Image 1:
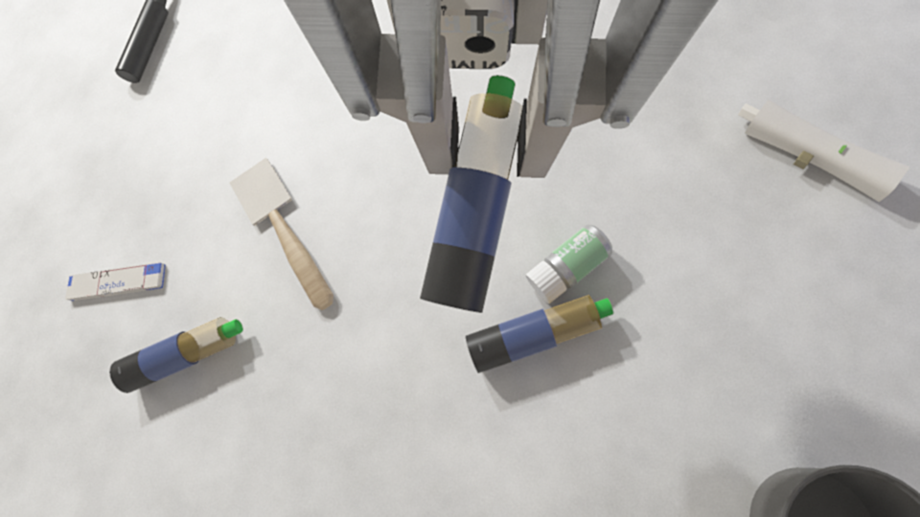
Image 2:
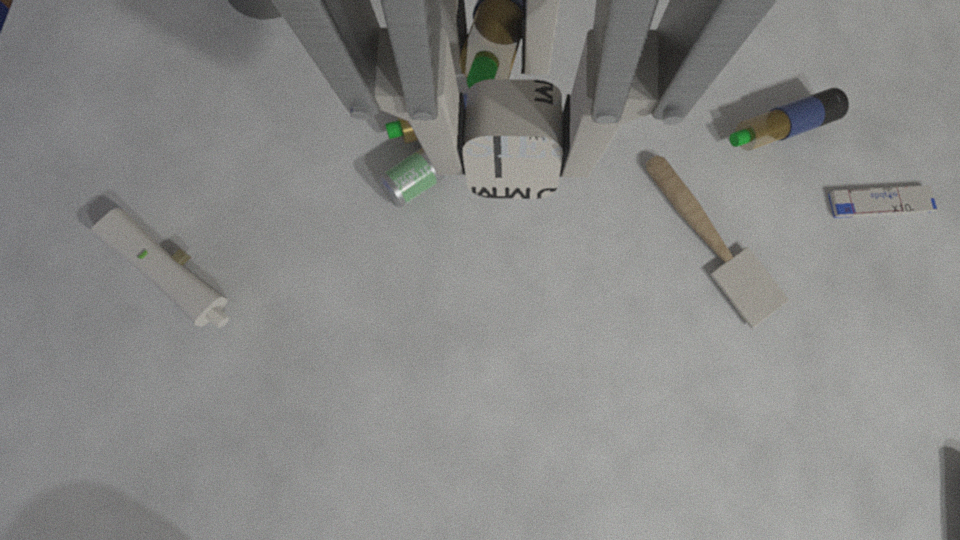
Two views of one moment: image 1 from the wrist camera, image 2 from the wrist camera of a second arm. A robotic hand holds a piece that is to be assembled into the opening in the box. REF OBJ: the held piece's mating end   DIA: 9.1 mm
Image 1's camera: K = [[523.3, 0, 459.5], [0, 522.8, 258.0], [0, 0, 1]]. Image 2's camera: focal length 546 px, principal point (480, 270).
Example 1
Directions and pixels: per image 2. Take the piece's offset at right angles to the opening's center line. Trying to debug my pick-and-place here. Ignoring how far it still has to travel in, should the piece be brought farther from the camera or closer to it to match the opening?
Closer

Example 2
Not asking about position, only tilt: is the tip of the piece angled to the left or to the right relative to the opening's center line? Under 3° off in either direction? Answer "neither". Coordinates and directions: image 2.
left

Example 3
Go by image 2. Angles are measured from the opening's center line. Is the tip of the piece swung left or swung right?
It's swung left.

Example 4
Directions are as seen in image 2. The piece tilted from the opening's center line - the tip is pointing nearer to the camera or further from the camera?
nearer
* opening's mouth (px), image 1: (479, 44)
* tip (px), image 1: (502, 80)
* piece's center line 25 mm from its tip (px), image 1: (486, 152)
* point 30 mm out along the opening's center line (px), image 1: (476, 129)
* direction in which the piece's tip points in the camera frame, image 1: [0.22, -0.97, 0.04]
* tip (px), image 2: (478, 84)
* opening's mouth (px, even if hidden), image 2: (501, 113)
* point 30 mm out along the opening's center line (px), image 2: (504, 44)
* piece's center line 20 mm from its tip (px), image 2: (492, 44)
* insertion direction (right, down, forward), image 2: [-0.05, 0.92, -0.39]
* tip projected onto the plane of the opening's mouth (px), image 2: (476, 114)
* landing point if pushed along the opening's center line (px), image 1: (503, 46)
